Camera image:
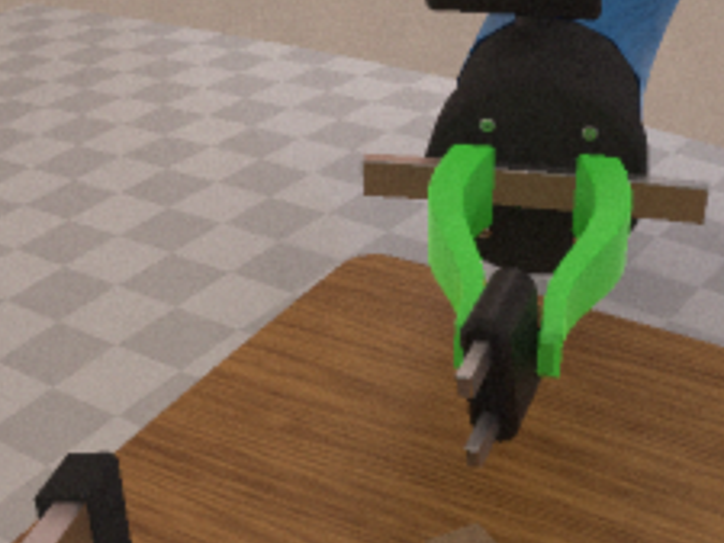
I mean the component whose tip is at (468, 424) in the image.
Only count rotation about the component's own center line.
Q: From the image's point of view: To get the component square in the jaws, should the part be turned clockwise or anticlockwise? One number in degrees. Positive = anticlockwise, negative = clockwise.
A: -7
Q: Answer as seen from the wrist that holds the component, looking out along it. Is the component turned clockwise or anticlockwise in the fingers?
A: clockwise
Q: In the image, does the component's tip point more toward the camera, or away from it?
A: toward
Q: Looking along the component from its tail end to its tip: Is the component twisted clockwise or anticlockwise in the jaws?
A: clockwise
